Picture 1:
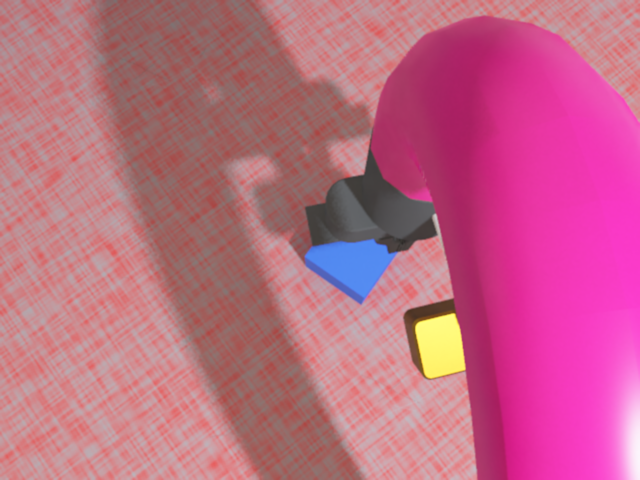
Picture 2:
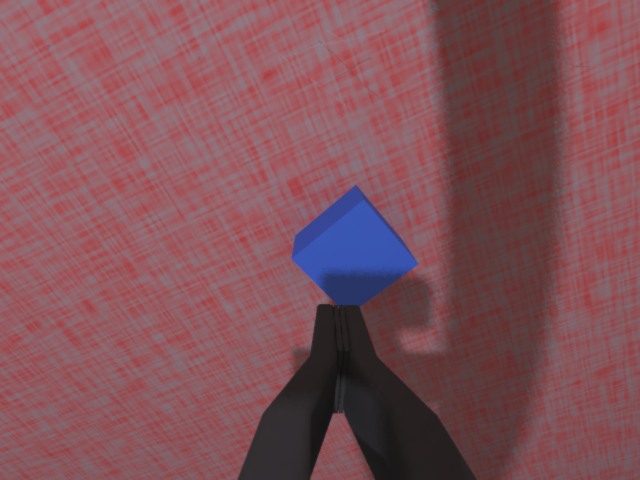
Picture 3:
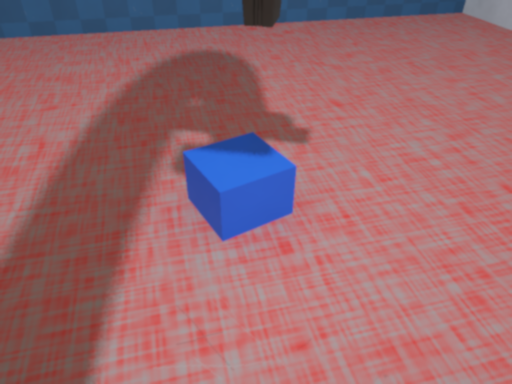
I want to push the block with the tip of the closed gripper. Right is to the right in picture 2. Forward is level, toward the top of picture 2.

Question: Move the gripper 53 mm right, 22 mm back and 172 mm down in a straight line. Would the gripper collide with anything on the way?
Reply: Yes.
